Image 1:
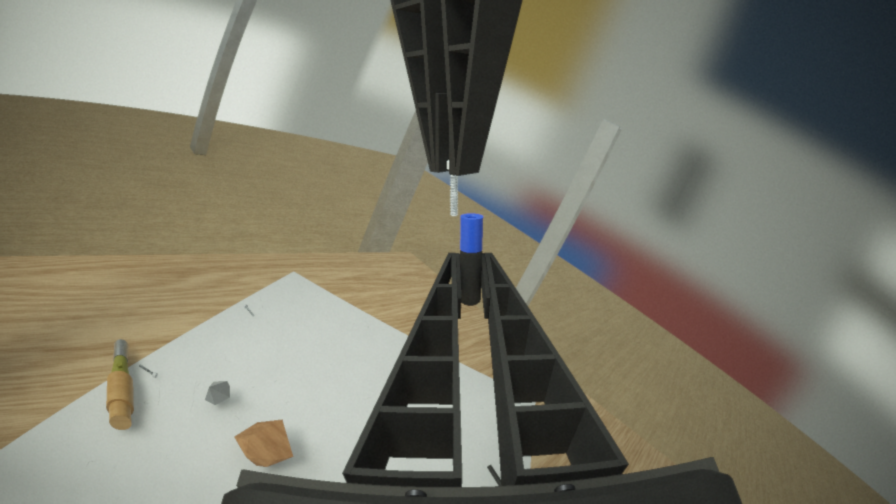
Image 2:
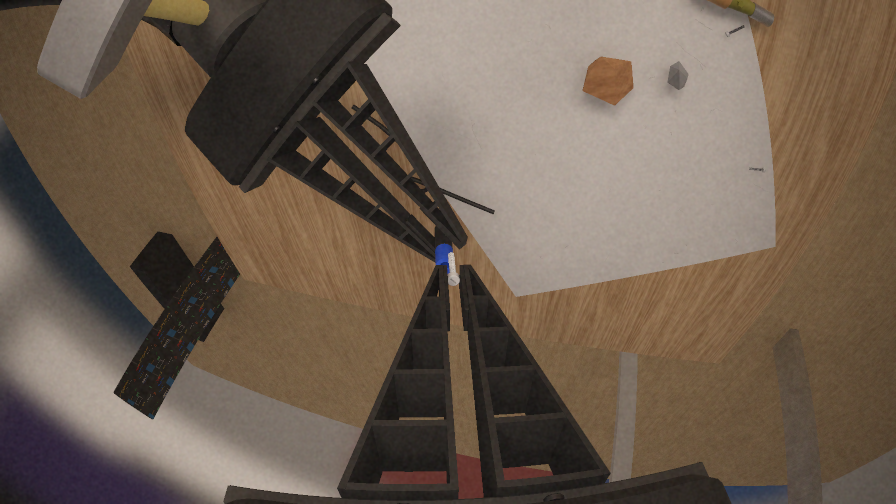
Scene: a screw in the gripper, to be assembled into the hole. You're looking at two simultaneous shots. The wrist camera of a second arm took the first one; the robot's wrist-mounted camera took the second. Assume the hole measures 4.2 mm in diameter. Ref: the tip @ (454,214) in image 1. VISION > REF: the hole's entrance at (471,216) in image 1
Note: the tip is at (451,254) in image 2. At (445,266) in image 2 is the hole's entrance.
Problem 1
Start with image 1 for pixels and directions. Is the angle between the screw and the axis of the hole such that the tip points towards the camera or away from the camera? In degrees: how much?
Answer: 0 deg

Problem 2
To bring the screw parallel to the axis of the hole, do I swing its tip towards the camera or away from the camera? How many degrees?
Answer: 0 deg

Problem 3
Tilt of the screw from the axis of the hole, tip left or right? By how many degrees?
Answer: 0 deg

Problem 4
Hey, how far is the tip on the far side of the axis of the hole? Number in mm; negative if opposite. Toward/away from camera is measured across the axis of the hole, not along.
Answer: -4

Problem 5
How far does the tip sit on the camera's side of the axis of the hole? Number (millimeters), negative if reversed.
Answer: 4
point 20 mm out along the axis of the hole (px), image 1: (472,168)
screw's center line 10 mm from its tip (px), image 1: (454,190)
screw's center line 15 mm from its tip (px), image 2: (452,272)
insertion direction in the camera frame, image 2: [-0.04, -0.53, 0.85]
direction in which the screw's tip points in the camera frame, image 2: [-0.04, -0.53, 0.85]
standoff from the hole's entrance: 1 mm
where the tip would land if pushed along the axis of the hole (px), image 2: (450,253)
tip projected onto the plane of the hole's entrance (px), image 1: (454,218)

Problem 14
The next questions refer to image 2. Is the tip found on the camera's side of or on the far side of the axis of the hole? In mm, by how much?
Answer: 7 mm to the camera's side
